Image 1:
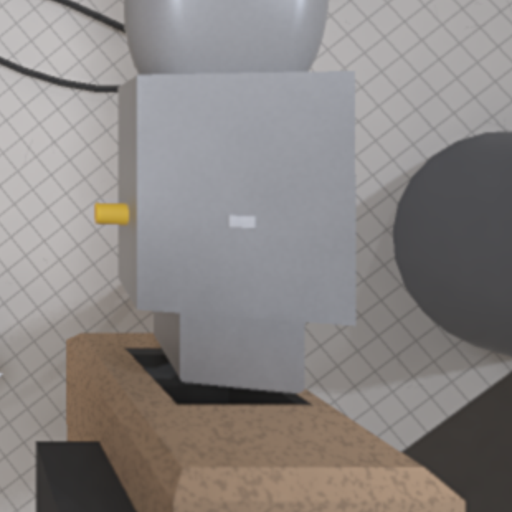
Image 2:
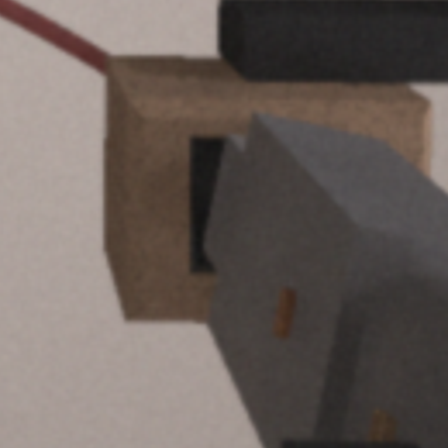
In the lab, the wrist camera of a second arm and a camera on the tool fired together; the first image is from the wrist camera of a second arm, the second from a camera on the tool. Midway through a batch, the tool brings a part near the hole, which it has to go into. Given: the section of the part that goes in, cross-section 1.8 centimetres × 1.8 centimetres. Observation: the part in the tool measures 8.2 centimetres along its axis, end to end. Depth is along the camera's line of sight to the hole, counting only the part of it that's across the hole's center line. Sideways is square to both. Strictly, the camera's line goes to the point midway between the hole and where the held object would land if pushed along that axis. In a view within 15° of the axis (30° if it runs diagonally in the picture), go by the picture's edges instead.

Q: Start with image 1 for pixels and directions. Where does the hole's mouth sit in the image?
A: (206, 372)

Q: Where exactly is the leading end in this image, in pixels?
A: (220, 363)

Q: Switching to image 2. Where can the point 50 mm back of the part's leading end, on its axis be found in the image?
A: (412, 387)

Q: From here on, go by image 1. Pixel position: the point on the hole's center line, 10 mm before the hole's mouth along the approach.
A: (206, 317)

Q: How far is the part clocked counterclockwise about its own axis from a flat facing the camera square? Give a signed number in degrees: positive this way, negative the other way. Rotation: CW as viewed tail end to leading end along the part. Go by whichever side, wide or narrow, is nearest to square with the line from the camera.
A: 19

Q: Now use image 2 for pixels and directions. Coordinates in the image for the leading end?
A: (270, 200)

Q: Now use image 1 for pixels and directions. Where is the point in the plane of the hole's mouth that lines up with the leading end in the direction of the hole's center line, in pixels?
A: (220, 375)

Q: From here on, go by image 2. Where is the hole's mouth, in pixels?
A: (258, 205)

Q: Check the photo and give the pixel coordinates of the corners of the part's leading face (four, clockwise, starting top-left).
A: (228, 134), (336, 158), (313, 266), (205, 242)

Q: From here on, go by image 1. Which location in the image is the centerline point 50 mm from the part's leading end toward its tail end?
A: (219, 84)

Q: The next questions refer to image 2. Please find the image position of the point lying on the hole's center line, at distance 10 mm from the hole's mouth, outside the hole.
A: (278, 233)

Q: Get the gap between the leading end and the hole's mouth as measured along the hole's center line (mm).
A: 2 mm

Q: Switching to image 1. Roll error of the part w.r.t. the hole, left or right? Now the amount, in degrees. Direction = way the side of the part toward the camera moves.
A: Left, 12 degrees

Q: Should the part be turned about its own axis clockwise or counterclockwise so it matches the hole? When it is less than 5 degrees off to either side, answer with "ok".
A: Counterclockwise

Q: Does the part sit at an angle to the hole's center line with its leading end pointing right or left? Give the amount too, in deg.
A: 0 degrees

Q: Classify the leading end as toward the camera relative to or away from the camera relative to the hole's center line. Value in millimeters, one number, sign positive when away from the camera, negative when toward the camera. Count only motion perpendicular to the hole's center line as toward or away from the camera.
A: 0

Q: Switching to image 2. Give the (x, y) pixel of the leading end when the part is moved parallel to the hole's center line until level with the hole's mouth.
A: (266, 194)
